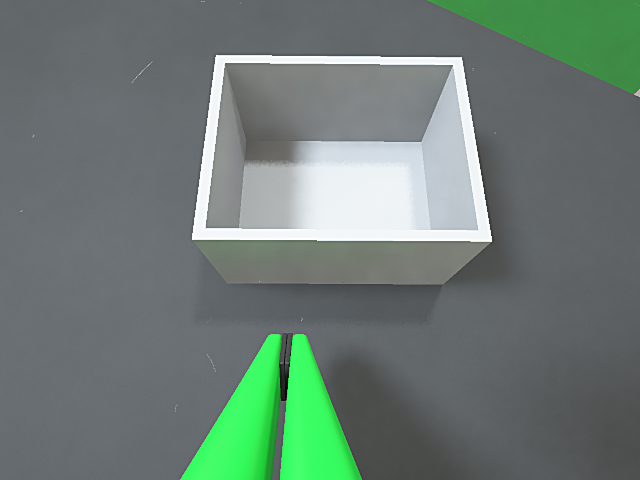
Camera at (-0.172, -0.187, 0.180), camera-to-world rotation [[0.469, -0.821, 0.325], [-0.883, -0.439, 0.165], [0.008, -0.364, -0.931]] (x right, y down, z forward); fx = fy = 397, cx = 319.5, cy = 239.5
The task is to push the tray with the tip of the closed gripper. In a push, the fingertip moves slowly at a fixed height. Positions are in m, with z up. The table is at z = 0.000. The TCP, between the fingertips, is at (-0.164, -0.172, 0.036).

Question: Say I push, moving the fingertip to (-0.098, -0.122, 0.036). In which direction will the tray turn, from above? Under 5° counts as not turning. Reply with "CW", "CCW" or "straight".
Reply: CW

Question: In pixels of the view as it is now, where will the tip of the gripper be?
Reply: (264, 153)

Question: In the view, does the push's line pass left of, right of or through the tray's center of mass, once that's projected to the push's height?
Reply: Left of it
